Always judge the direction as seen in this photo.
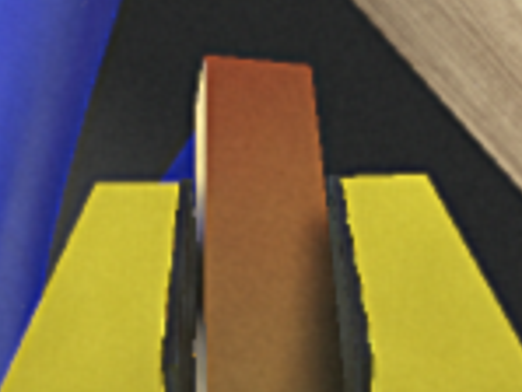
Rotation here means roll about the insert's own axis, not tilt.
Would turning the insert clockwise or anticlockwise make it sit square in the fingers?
anticlockwise
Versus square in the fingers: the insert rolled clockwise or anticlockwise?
clockwise
